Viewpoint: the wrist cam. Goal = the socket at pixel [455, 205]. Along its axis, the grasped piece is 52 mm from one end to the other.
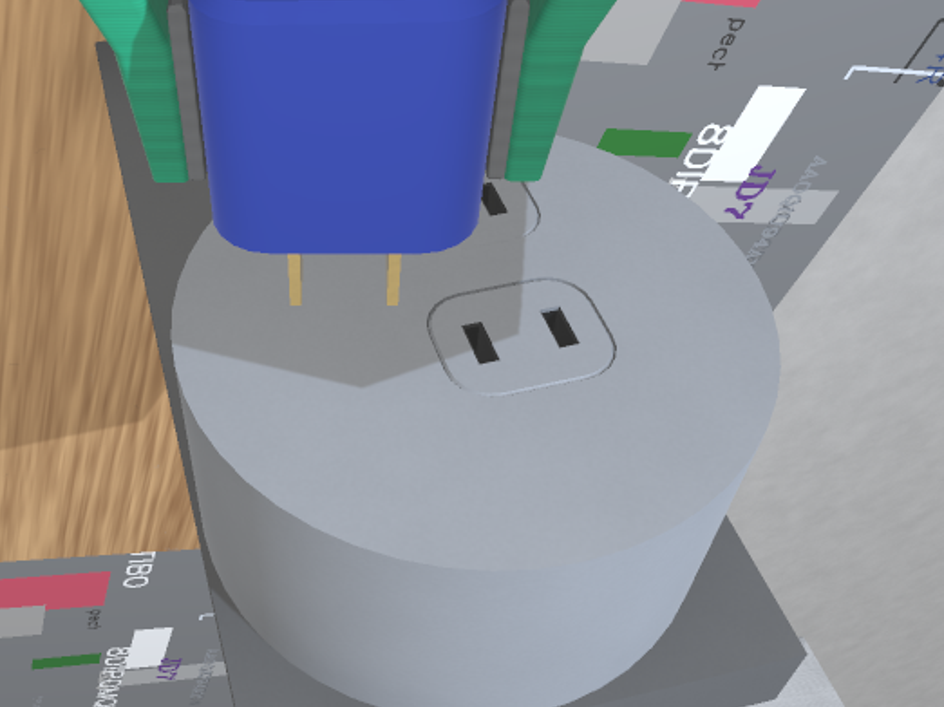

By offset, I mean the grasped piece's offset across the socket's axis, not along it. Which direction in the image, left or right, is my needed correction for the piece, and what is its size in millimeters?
Right, 16 mm

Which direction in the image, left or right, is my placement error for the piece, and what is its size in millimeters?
Left, 16 mm

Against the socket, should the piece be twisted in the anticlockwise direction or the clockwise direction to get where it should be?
anticlockwise

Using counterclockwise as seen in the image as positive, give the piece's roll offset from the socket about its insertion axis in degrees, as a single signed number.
-15.5

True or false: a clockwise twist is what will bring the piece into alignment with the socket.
False

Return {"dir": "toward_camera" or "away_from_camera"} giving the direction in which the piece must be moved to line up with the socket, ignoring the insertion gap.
{"dir": "away_from_camera"}
